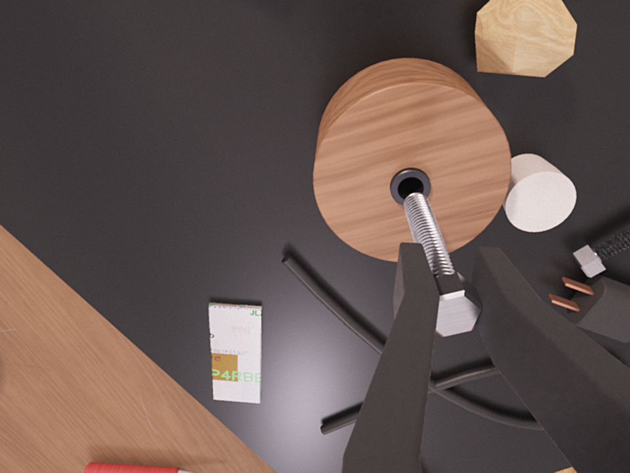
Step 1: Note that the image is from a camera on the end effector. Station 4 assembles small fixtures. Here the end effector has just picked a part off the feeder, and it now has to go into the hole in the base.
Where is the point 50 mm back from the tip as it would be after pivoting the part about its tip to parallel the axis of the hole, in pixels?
(434,276)
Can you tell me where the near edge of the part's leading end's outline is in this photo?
(413,192)
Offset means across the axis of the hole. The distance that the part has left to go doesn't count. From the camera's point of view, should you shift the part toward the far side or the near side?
The far side
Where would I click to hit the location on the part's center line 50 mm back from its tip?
(441,279)
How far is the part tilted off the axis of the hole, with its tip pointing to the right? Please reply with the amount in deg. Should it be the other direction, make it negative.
-2
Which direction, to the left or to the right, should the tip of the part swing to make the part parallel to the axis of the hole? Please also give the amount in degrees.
Right, 2°
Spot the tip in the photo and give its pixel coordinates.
(415,203)
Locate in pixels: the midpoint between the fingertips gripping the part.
(445,275)
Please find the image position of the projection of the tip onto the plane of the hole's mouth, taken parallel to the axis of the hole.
(411,184)
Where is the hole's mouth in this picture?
(410,188)
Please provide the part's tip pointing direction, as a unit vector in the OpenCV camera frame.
[0.01, -0.54, 0.84]
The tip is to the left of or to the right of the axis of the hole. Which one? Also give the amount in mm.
Right, 0.6 mm
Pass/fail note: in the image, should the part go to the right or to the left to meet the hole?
To the left
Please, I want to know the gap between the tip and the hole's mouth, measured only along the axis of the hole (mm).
16.9 mm
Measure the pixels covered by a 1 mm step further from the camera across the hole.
2.1
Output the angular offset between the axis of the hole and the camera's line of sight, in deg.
27°
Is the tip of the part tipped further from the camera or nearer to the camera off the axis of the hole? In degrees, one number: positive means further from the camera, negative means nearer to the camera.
-2
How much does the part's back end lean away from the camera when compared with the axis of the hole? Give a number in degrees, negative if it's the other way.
+2
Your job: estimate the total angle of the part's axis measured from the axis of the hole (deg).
3°
